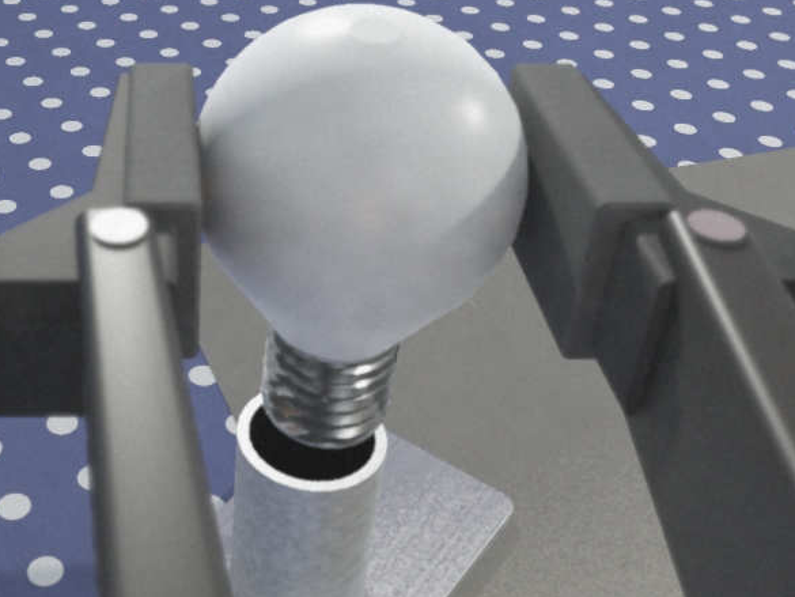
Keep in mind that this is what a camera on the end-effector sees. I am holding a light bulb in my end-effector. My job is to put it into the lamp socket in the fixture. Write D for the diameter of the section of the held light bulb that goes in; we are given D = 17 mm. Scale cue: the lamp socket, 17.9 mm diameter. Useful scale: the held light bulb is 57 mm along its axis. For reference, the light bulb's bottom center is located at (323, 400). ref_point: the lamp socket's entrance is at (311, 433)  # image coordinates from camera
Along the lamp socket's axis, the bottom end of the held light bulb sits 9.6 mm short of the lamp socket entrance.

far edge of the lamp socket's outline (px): (316, 390)
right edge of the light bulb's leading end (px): (382, 409)
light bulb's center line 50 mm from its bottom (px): (366, 84)
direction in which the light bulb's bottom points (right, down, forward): [0.00, 0.79, 0.62]
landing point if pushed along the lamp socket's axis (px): (318, 452)
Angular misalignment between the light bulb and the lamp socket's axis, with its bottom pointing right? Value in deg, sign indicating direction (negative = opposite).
-1
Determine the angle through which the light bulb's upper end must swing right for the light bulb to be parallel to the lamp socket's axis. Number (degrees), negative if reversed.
-1
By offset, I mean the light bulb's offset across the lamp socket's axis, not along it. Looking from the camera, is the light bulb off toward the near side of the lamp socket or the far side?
Near side
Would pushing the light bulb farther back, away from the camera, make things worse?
No
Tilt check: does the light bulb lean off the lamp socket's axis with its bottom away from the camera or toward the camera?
away
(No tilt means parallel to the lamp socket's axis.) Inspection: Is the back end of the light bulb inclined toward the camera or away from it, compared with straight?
The back end is inclined 6° toward the camera.
